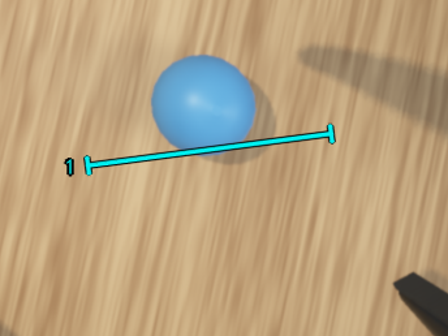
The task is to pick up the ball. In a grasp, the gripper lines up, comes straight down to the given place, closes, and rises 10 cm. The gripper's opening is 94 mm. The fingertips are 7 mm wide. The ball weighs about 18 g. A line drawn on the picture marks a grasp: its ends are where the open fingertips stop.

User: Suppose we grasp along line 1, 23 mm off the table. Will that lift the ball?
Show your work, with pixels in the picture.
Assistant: Open fingertips: [88, 165] and [331, 133]
Way in: clear.
The fingers overlap it by 11 mm from their tips.
They meet a corner or a slope.
That's too steep for friction to hold.
Answer: No
